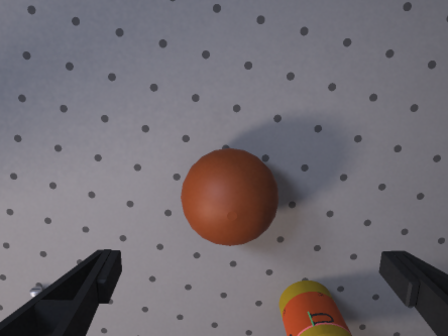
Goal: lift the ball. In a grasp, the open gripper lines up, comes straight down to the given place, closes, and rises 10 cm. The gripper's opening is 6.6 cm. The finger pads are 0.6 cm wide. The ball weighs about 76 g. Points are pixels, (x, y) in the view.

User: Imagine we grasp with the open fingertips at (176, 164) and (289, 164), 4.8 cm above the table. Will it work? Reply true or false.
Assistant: false
